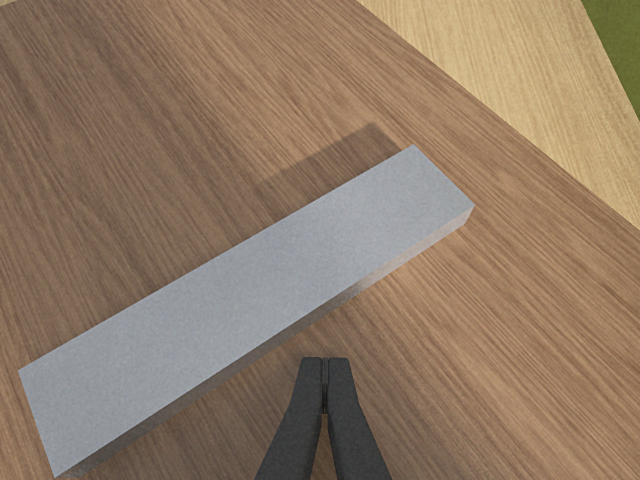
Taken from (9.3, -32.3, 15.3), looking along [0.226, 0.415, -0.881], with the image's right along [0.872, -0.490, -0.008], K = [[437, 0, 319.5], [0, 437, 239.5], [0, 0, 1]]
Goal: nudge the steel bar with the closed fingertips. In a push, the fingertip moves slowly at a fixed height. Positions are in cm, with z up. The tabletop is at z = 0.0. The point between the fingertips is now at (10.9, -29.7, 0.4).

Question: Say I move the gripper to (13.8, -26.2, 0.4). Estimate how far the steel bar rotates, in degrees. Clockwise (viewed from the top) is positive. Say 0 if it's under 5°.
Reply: -15

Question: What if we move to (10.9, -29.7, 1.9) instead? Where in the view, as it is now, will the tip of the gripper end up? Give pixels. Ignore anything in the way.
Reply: (325, 361)
